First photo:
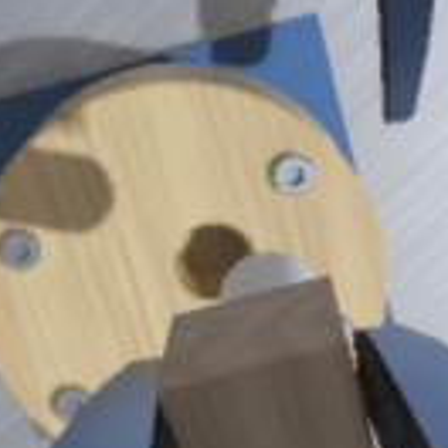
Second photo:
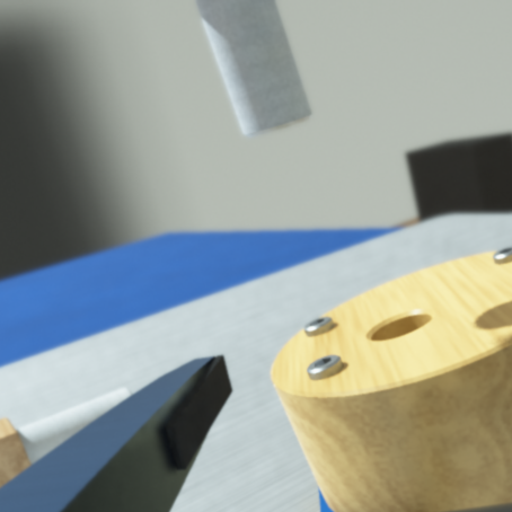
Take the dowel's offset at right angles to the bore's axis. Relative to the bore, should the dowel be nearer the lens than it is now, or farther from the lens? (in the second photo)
Farther
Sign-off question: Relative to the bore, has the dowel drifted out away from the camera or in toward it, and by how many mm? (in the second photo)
In toward the camera, 5.1 mm
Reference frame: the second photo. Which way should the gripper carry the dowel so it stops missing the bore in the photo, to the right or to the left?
It should carry it to the right.
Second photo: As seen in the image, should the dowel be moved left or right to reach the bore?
Right
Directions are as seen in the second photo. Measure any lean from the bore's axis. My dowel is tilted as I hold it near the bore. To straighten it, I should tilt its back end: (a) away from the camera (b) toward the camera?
a
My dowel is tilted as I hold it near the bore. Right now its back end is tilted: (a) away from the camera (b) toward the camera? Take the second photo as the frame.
b
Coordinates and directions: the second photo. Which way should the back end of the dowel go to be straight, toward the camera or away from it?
Away from the camera, by 2°.
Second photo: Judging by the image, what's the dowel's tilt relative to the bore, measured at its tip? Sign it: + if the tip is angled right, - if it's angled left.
-2°
